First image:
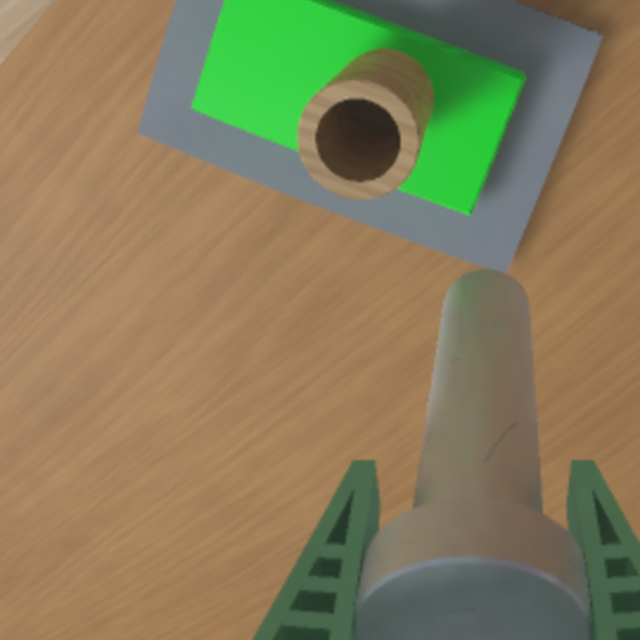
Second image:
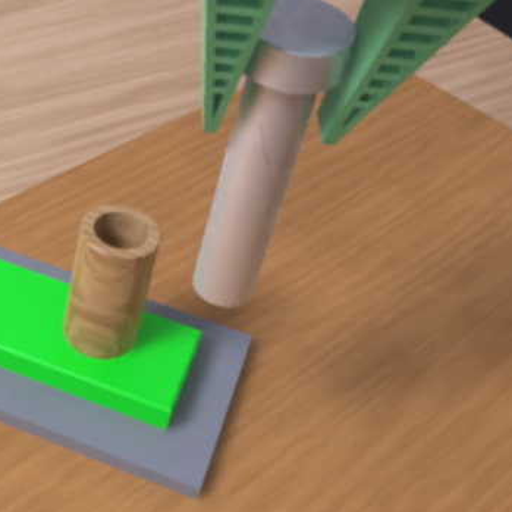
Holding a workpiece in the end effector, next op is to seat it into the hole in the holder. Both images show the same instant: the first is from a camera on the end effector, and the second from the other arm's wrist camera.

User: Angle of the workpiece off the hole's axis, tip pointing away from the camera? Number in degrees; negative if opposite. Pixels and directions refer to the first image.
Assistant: -1
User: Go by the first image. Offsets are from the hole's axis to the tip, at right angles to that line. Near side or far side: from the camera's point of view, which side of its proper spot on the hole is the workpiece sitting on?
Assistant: Far side
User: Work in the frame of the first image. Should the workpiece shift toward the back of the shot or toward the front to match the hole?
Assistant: Toward the front
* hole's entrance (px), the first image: (357, 140)
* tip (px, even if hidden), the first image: (486, 303)
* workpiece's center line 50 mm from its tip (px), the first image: (480, 442)
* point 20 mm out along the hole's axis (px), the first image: (342, 166)
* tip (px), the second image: (221, 289)
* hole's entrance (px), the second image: (121, 230)
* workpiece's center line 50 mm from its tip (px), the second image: (259, 158)
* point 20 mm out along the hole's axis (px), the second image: (131, 182)
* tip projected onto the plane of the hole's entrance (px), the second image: (214, 310)
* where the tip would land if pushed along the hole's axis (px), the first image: (486, 286)
